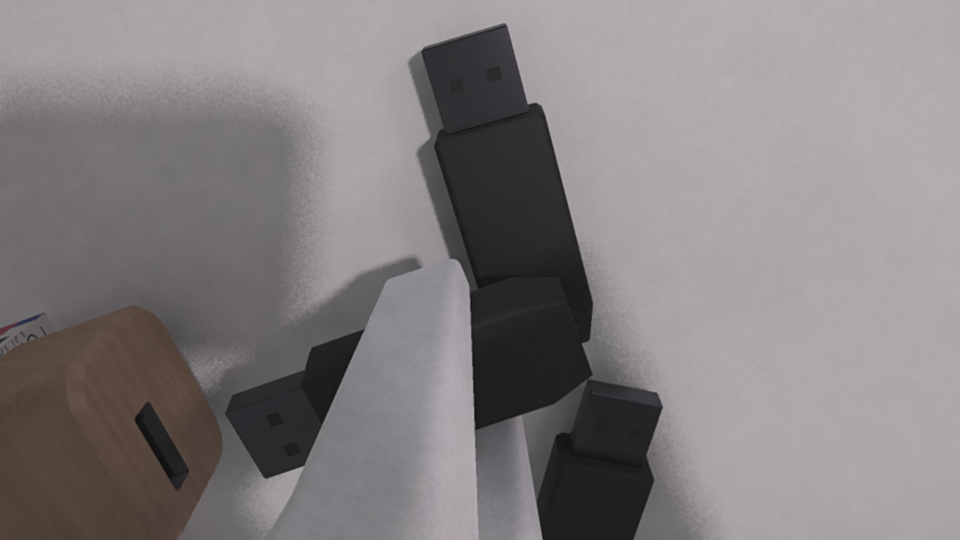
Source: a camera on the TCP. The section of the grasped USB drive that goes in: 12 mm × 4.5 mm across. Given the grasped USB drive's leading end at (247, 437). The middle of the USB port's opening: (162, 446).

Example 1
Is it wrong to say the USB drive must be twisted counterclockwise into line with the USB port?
Yes
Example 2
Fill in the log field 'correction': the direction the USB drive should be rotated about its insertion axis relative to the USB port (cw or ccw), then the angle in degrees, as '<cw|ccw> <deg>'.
cw 5
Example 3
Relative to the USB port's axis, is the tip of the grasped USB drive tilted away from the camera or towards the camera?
towards
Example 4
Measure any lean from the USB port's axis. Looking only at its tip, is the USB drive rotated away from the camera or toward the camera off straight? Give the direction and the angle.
Toward the camera, 2°
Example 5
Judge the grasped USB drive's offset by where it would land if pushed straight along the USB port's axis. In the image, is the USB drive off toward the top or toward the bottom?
Bottom
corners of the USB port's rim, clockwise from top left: (148, 399), (190, 471), (177, 493), (133, 419)
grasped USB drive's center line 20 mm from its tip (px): (383, 391)
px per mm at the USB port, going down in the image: 7.2
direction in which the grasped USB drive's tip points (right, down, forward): [-0.94, 0.33, 0.09]
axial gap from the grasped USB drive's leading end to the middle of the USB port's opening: 12.6 mm
